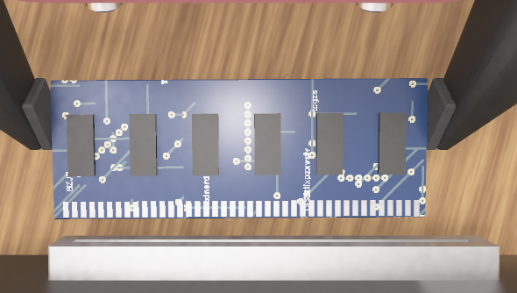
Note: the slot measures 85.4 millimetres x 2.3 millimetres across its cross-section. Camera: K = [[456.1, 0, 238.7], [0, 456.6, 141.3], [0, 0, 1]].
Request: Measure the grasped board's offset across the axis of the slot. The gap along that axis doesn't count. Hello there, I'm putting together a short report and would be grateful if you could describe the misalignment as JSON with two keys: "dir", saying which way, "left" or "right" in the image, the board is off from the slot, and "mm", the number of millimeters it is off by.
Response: {"dir": "left", "mm": 7.2}

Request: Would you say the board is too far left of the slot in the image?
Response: Yes

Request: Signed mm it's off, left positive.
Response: 7.2 mm

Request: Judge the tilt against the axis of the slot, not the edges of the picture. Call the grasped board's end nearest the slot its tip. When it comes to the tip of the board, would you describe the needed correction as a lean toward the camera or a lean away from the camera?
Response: Toward

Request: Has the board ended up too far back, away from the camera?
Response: Yes
